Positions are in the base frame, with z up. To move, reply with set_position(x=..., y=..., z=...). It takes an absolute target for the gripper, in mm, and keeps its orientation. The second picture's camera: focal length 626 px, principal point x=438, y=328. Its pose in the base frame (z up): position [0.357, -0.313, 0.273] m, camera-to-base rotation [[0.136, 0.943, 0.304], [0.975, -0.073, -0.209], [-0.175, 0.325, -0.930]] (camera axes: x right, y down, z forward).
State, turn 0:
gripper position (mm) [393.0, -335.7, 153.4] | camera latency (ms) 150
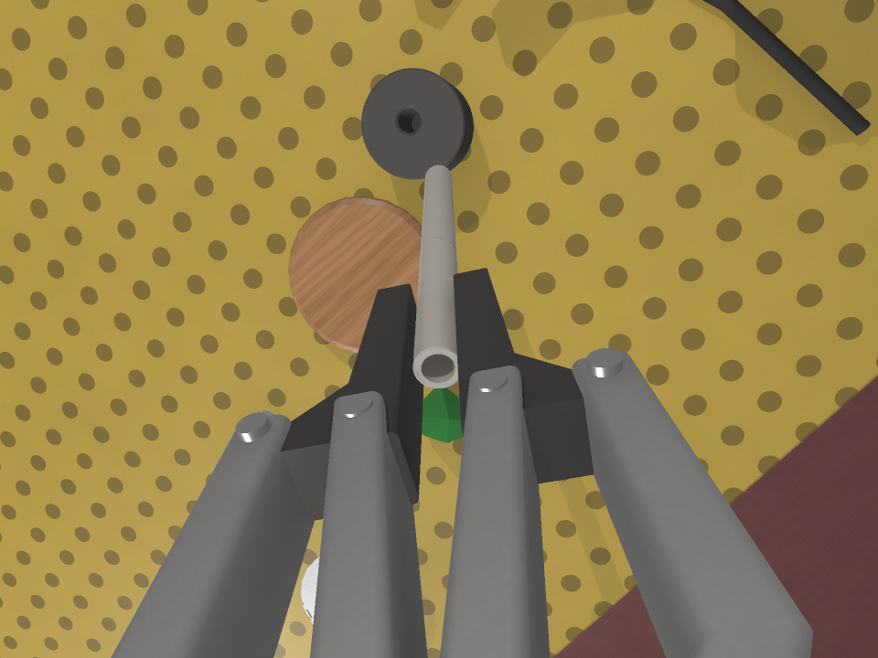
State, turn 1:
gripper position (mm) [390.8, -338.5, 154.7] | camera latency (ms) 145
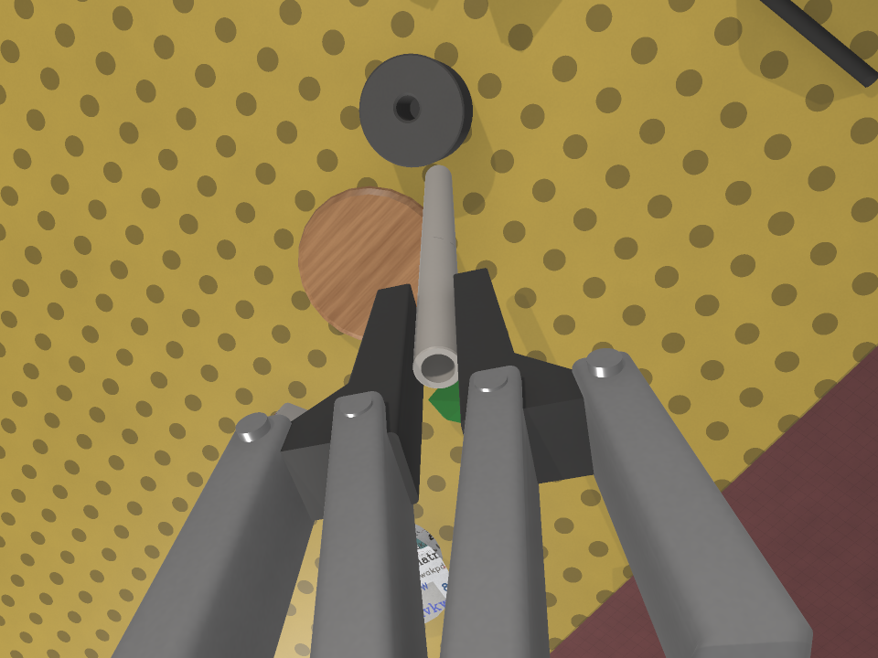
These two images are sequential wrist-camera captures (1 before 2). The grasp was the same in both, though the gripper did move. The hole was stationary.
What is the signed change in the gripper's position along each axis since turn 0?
[-2.2, -2.8, 1.3]
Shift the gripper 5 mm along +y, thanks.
set_position(x=390.8, y=-333.5, z=154.7)
